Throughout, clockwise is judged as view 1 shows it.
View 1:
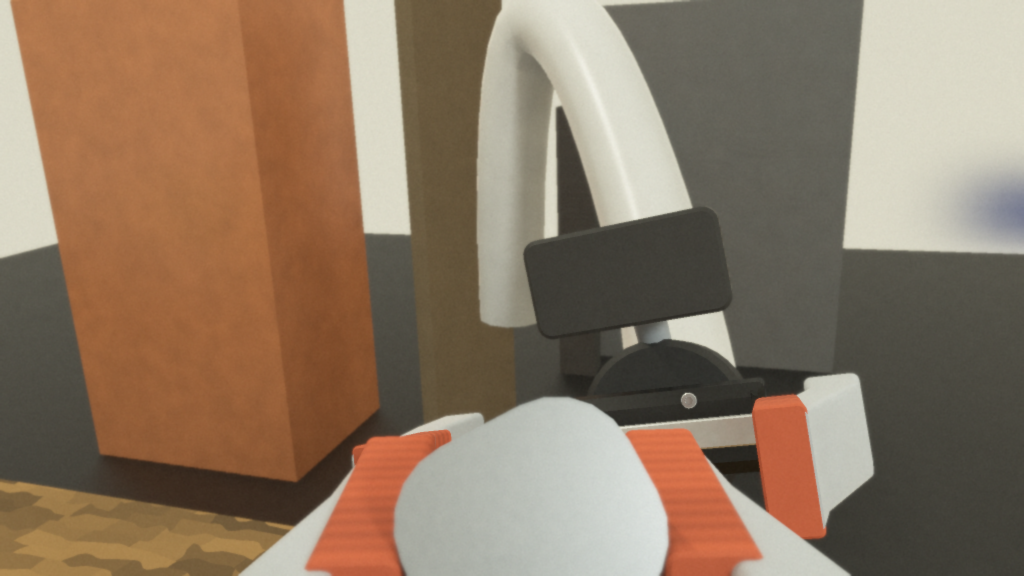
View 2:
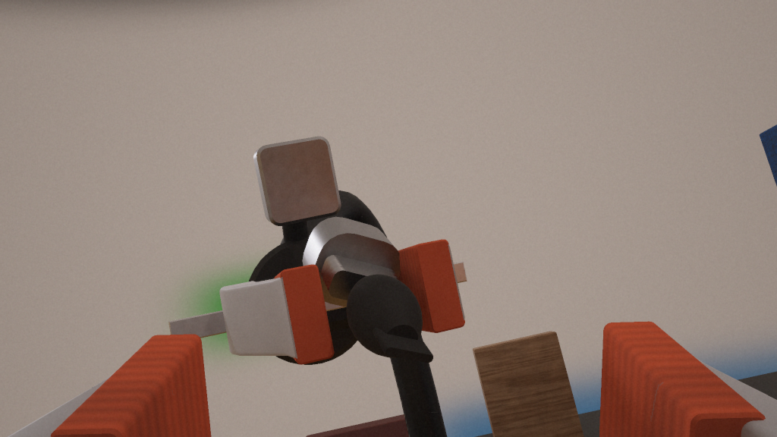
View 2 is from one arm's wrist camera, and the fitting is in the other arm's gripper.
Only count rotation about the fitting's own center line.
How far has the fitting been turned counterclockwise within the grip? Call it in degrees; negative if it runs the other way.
+26

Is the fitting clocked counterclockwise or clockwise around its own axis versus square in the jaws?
counterclockwise
